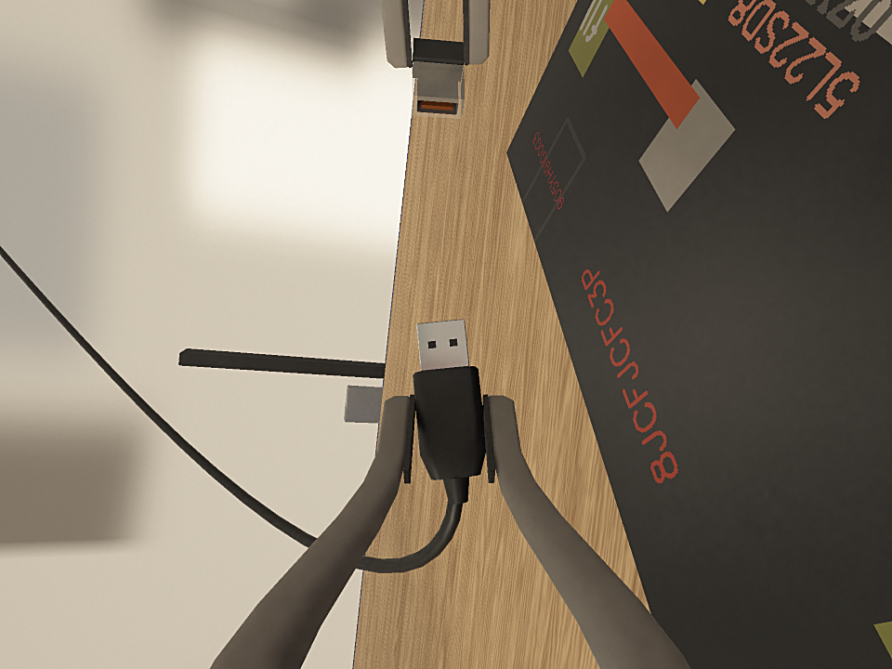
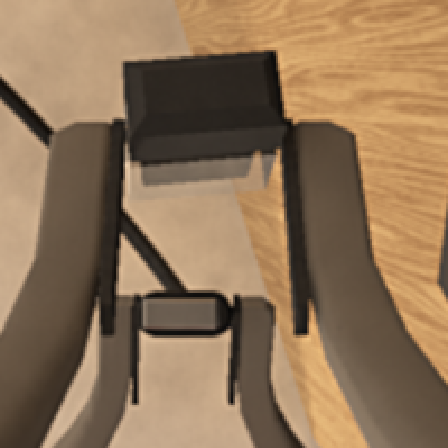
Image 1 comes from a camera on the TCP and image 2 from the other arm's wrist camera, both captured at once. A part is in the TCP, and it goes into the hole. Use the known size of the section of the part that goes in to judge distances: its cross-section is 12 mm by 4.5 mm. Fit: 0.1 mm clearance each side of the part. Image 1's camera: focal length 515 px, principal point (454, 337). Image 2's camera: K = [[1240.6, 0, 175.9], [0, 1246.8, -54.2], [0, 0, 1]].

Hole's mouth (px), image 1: (437, 107)
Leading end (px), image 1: (440, 322)
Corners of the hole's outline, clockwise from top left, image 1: (417, 100), (458, 103), (456, 114), (416, 111)
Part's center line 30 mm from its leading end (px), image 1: (452, 443)
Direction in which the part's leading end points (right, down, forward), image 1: [-0.10, -0.99, 0.14]
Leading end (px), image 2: (179, 313)
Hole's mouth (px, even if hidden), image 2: (193, 161)
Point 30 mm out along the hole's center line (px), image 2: (183, 228)
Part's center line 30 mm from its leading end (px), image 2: (189, 314)
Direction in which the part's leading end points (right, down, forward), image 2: [-0.06, -0.29, -0.96]
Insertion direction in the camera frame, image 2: [0.03, -0.46, -0.89]
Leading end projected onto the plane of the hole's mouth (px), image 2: (202, 192)
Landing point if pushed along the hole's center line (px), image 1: (440, 98)
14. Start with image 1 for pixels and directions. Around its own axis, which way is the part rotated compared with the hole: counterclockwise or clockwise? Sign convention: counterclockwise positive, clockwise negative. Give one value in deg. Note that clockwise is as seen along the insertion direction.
6
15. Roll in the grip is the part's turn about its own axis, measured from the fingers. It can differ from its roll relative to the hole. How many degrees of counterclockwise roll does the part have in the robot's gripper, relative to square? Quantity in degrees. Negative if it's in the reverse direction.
-1
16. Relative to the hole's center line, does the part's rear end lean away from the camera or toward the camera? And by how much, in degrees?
Away, 10°
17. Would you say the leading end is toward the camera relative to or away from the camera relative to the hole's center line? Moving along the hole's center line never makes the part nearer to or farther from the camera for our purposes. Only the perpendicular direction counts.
Toward
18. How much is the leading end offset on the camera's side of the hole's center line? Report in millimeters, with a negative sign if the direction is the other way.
3.6
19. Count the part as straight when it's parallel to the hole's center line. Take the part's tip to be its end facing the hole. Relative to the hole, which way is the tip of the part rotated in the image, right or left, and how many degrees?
Left, 6 degrees
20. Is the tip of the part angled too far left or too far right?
Too far left
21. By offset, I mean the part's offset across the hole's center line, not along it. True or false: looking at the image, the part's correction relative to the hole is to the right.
False
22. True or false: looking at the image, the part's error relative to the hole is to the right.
True
